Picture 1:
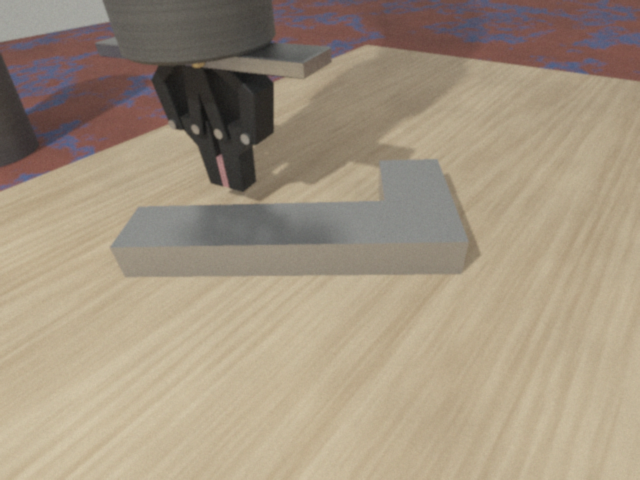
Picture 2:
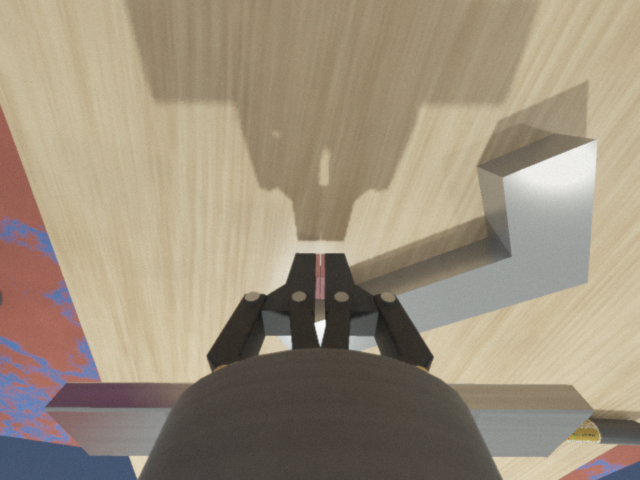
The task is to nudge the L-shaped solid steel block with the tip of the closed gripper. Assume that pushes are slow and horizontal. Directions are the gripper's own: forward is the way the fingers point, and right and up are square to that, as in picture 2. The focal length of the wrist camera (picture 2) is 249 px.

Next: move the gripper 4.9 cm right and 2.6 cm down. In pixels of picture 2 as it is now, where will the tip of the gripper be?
(417, 306)

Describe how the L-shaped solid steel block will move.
It slides, and turns counterclockwise by about 20° (seen from above).

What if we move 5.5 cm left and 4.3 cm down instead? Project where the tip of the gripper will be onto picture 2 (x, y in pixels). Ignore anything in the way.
(216, 329)
